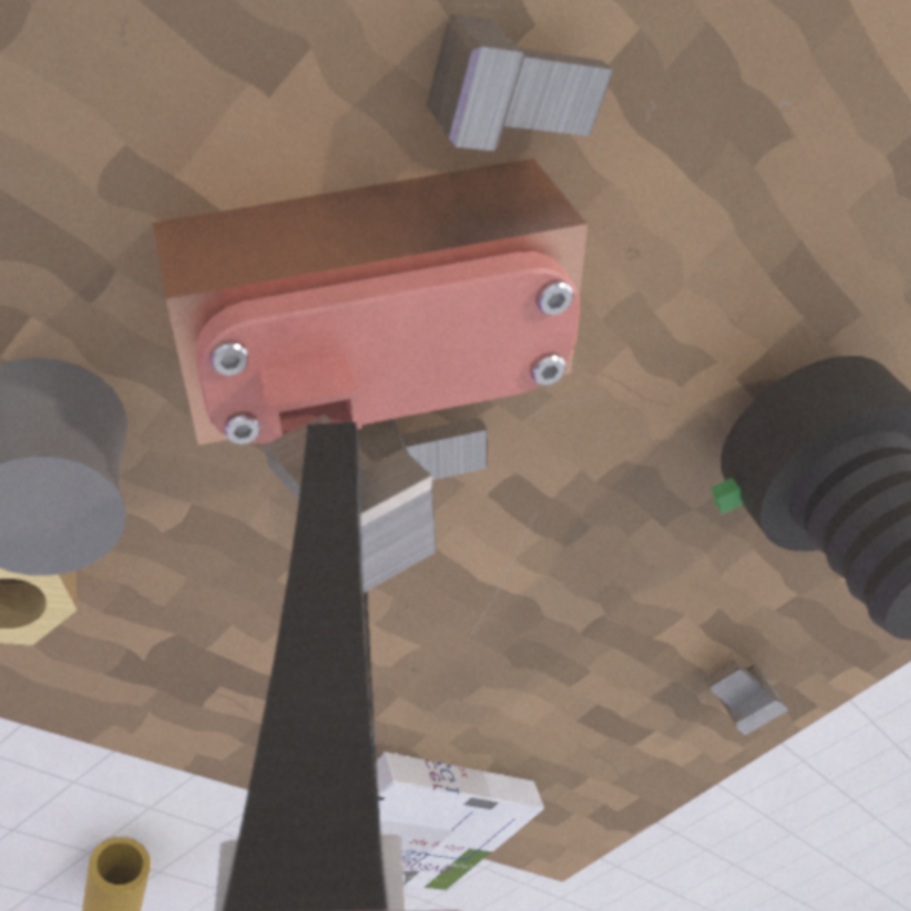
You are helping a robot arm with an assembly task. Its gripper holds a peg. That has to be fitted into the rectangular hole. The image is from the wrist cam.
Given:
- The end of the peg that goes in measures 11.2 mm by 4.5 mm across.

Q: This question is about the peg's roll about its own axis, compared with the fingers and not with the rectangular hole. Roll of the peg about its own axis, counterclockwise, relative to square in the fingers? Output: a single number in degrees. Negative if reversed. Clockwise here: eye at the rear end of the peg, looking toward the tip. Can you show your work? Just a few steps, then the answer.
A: Across its tip, its midline runs from (267, 452) to (322, 424)
Square in the fingers, that would run from (266, 451) to (322, 426)
So it's rolled about 3° counterclockwise
Answer: +3
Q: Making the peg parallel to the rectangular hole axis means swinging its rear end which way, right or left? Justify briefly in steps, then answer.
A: Tip at (295, 438)
20 mm back along its center line: (363, 511)
If it were straight, that would be at (320, 524)
The difference has a component of 45.5 px right
At about 6.87 px/mm, that's 45.5 / 6.87 = 6.6 mm
Its rear end leans asin(6.6 / 20) = 19° that way, so its tip points left
Answer: Left
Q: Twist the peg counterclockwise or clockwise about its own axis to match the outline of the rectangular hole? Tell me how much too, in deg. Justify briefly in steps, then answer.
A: Across its tip, its midline runs from (267, 452) to (322, 424)
Matched to the rectangular hole, that would run from (266, 451) to (322, 426)
So it's rolled about 3° counterclockwise
Answer: Clockwise, 3 deg
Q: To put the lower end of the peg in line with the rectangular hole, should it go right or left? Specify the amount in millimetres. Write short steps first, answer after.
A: Tip at (295, 438), rectangular hole at (316, 417)
Gap along the axis ≈ 3.8 mm
Pushed straight in, it lands at (290, 424)
Its miss has a component of 26.3 px left
Scale that way ≈ 6.19 px/mm
Offset = 26.3 / 6.19 = 4.2 mm
Answer: Right, 4.2 mm
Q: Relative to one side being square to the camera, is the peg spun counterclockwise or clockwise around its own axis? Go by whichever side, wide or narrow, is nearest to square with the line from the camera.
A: Clockwise
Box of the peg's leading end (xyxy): [265, 416, 324, 461]
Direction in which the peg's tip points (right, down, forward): [-0.53, -0.58, 0.62]
